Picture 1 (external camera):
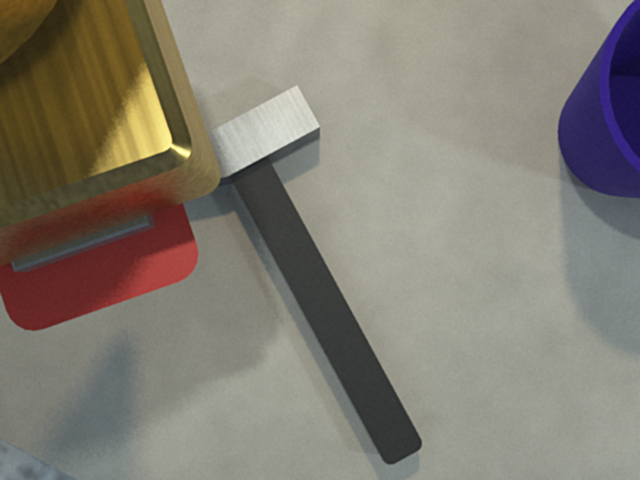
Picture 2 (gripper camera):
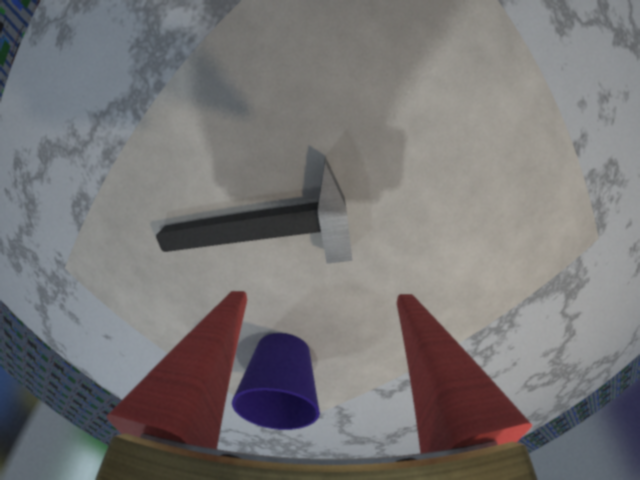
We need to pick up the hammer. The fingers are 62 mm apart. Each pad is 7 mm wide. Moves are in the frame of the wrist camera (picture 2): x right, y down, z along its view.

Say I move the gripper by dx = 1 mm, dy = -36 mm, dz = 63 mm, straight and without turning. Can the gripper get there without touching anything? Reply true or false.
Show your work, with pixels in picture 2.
Path of the gripper's tip: (321, 299) to (323, 220)
Height above the table: 136 mm to 63 mm
Nothing is in the way.
Answer: true

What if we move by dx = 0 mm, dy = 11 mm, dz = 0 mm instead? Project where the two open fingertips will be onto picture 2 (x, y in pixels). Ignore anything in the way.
(247, 321) and (396, 324)

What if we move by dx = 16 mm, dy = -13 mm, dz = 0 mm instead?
(284, 266) and (433, 268)
